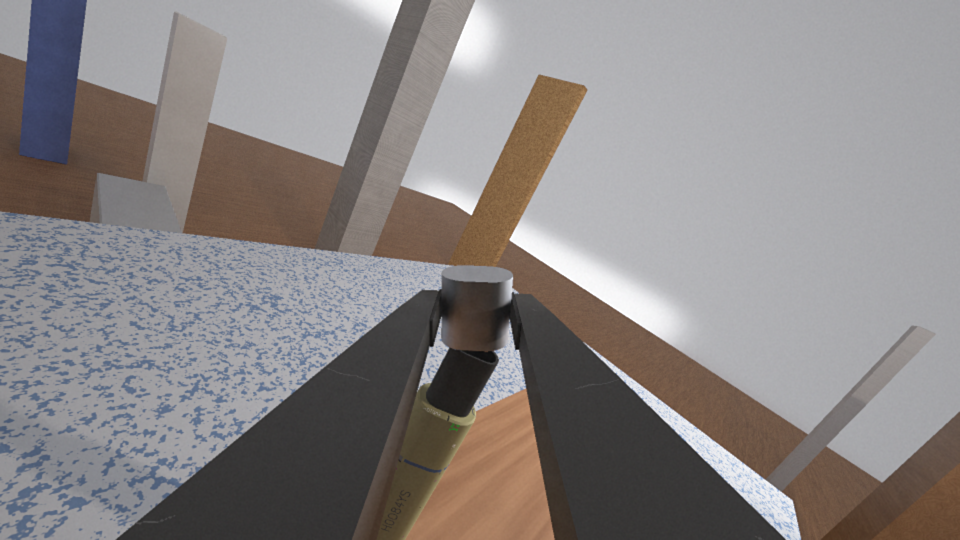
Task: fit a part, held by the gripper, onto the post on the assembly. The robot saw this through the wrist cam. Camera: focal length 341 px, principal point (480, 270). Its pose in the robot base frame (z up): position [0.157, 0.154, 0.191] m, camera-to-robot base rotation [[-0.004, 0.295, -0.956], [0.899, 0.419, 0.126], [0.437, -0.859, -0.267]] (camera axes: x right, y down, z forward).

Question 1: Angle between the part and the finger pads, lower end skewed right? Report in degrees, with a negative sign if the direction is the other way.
0

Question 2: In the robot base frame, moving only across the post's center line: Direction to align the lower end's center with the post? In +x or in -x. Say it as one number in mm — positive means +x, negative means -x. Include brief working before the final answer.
Move right ≈ 2.2 mm, along [0.22, 0.97, 0.00]
Move away from the camera ≈ 2.2 mm, along [-0.97, 0.22, 0.00]
x: 2.2 × 0.22 + 2.2 × -0.97 = -1.6 mm
=> -1.6

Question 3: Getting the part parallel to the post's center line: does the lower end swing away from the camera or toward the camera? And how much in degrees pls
Toward, 6°

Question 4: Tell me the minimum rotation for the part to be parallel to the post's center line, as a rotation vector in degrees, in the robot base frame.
[-24, 0, 0]

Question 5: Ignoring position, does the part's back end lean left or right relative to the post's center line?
Left

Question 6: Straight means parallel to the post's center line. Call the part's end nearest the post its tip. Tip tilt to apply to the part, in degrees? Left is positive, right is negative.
+23°

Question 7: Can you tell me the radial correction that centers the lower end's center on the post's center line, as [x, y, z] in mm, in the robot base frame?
[-1.6, 2.6, 0.0]

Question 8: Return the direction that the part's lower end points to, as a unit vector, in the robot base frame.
[-0.01, 0.40, -0.92]

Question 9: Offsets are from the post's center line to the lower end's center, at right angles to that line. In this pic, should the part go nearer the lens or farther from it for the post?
Farther

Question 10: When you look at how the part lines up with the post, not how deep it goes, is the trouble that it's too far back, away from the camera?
No

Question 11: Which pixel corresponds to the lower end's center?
(474, 338)

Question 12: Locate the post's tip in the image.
(476, 349)

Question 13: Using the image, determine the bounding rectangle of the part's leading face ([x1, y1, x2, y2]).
[441, 327, 508, 351]

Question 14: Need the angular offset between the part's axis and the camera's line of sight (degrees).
61°

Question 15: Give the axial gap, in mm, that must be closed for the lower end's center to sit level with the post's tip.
4.3 mm
